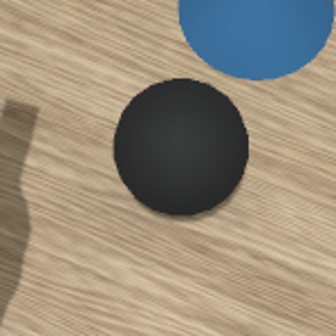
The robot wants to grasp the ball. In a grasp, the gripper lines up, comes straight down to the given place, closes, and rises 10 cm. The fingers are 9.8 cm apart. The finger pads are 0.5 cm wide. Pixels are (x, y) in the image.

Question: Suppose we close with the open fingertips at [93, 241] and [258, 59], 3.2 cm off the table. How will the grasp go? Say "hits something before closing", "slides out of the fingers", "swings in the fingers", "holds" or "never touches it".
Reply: holds
